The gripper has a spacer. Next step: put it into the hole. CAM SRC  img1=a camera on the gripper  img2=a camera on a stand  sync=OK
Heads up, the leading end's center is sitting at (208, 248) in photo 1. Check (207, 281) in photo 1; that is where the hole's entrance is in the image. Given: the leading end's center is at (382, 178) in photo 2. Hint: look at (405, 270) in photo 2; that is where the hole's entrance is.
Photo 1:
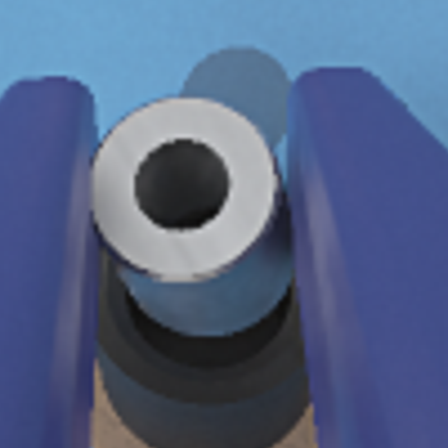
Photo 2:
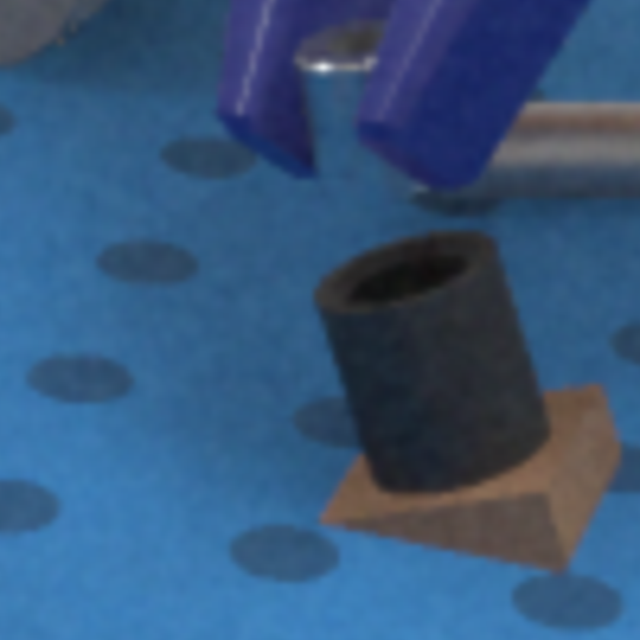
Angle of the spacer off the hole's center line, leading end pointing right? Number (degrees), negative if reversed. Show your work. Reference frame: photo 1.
Leading end at (208, 248)
10 mm back along its center line: (190, 206)
If it were straight, that would be at (207, 199)
The difference has a component of 16.7 px left
At about 15.28 px/mm, that's 16.7 / 15.28 = 1.1 mm
Its rear end leans asin(1.1 / 10) = 6° that way, so its leading end points right
So: 6
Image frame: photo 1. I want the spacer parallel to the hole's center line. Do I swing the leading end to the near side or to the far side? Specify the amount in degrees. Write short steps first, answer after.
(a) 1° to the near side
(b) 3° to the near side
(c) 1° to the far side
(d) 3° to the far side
Leading end at (208, 248)
10 mm back along its center line: (190, 206)
If it were straight, that would be at (207, 199)
The difference has a component of 6.5 px to the near side
At about 14.37 px/mm, that's 6.5 / 14.37 = 0.5 mm
Its rear end leans asin(0.5 / 10) = 3° that way, so its leading end points to the far side
So: b
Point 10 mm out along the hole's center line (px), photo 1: (207, 237)
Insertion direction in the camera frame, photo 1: [0.06, 0.42, 0.90]
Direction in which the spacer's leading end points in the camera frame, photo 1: [0.17, 0.38, 0.91]
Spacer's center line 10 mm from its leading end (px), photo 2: (365, 84)
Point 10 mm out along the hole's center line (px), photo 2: (377, 179)
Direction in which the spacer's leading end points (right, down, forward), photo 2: [0.17, 0.91, 0.38]
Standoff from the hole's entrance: 9.7 mm
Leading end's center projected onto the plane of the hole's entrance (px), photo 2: (409, 267)
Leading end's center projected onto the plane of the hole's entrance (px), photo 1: (208, 290)
